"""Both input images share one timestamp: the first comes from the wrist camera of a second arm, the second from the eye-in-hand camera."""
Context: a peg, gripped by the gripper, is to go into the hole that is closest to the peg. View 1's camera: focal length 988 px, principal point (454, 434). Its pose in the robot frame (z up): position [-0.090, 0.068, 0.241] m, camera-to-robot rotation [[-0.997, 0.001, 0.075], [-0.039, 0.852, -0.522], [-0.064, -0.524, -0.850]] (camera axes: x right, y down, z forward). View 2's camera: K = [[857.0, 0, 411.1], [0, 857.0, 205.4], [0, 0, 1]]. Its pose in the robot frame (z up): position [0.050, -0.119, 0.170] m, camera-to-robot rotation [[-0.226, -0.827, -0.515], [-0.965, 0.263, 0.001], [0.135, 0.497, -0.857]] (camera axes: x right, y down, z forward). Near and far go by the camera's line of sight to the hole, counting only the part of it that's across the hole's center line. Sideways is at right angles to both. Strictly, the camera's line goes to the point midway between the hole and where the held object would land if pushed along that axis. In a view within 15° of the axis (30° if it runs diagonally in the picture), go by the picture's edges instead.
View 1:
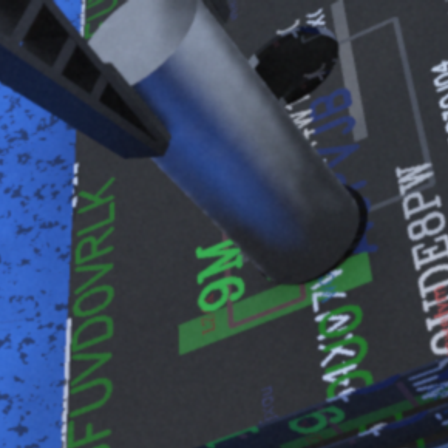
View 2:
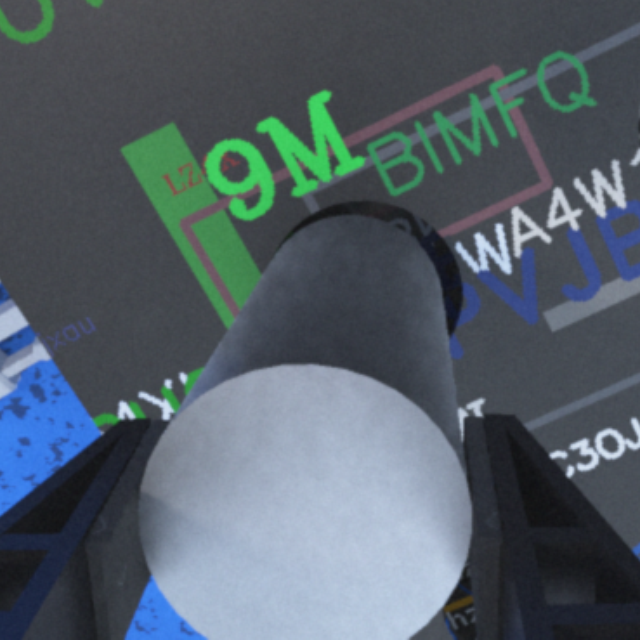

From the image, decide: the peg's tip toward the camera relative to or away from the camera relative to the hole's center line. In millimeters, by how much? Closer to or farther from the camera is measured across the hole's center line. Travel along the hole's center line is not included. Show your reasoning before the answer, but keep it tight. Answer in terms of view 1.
View 1: leading end at (307, 235), hole at (309, 232)
View 2: leading end at (351, 303), hole at (364, 295)
Let g be the gap along the axis, d the offset away from view 1's camera, and s the offset to the right in view 1
s ≈ -0.9 mm
In view 1 it looks -0.3 mm out along the axis: 0.75 g + 0.66 d = -0.3
In view 2 it looks 1.6 mm out along the axis: 0.36 g - 0.76 d + 0.54 s = 1.6
Solving: g = 1.4 mm, d = -2.1 mm
Answer: Toward, 2.1 mm
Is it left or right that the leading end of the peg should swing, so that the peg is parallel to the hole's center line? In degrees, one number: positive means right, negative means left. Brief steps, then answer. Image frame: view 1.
Leading end at (307, 235)
50 mm back along its center line: (184, 93)
If it were straight, that would be at (199, 90)
The difference has a component of 13.3 px left
At about 4.68 px/mm, that's 13.3 / 4.68 = 2.8 mm
Its rear end leans asin(2.8 / 50) = 3° that way, so its leading end points right
Answer: -3
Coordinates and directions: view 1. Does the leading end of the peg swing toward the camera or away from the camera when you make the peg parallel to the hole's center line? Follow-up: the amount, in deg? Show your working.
If it were straight, the peg would be seen about 48° from end-on
It's seen about 52° from end-on
Its rear end leans 52 - 48 = 4° away from the camera, so its leading end points toward the camera
Answer: Away, 4 degrees
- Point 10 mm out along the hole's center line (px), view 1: (291, 207)
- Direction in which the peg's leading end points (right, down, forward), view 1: [0.41, 0.45, 0.79]
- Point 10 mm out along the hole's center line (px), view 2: (361, 319)
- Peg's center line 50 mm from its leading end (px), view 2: (322, 442)
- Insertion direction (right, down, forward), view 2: [-0.01, -0.26, 0.96]
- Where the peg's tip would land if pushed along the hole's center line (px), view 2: (352, 300)
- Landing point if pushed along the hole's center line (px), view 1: (310, 238)
